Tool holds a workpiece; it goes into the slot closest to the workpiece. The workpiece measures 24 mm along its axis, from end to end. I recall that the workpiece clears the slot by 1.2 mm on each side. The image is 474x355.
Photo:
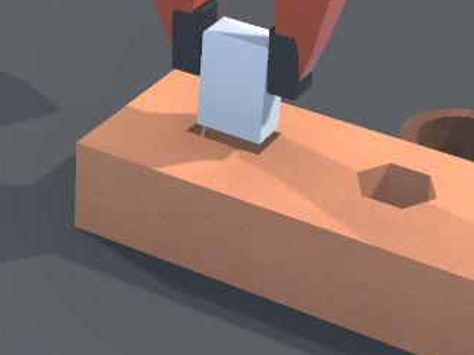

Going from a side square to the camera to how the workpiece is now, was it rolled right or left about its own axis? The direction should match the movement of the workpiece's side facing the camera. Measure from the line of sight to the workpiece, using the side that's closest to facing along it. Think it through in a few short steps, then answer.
Across its bottom, its midline runs from x=208, y=117 to x=266, y=137
Square to the camera, that would run from x=204, y=124 to x=269, y=130
So it's rolled about 26° left
=> left
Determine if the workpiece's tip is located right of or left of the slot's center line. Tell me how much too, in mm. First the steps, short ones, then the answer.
Bottom at x=237, y=127, slot at x=233, y=132
Gap along the axis ≈ 1.2 mm
Pushed straight in, it lands at x=236, y=132
Its miss has a component of 2.9 px right
Scale that way ≈ 4.47 px/mm
Offset = 2.9 / 4.47 = 0.6 mm
=> 0.6 mm right
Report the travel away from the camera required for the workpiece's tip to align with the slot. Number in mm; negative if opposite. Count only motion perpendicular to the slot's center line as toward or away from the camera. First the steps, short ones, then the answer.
Bottom at x=237, y=127, slot at x=233, y=132
Gap along the axis ≈ 1.2 mm
Pushed straight in, it lands at x=236, y=132
Its miss has a component of 0.5 px away from the camera
Scale that way ≈ 2.22 px/mm
Offset = 0.5 / 2.22 = 0.2 mm
=> -0.2
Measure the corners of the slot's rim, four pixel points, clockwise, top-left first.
x=185, y=131, x=210, y=110, x=281, y=133, x=258, y=155
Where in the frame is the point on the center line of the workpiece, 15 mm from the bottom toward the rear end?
x=242, y=68
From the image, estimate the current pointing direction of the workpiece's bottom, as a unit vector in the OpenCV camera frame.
[-0.06, 0.87, 0.48]
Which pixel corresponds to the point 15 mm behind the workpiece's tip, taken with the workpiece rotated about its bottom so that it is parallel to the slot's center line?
x=242, y=67
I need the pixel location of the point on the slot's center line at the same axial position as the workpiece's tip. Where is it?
x=234, y=127
